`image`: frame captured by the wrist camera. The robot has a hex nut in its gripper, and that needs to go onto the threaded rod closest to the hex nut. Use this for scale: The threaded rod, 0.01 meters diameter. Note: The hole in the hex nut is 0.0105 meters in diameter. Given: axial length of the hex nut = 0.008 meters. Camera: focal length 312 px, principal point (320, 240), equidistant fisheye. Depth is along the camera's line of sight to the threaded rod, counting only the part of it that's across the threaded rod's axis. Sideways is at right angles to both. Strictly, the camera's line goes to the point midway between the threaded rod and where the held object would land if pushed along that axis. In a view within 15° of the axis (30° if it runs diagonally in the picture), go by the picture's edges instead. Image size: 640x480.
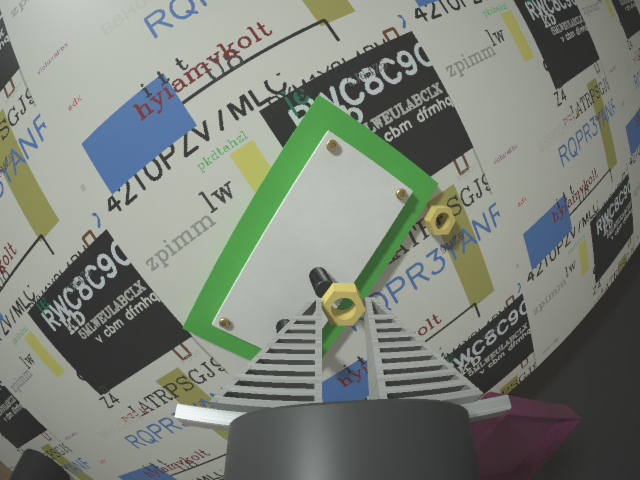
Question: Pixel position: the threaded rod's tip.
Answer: (325, 290)
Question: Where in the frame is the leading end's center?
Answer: (342, 299)
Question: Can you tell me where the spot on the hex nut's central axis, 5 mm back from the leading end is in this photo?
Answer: (343, 305)
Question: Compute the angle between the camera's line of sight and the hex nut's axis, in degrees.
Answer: 28
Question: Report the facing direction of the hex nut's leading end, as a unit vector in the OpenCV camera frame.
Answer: [0.00, -0.28, 0.96]
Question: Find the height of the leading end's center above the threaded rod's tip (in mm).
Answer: 14
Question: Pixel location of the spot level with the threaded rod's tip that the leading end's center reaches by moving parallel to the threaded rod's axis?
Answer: (335, 287)
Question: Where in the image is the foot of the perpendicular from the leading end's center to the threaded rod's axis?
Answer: (331, 302)
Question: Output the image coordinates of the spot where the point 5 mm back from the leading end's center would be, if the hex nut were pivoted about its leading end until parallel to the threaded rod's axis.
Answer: (345, 304)
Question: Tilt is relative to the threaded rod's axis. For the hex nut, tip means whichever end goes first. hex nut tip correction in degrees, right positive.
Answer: -10
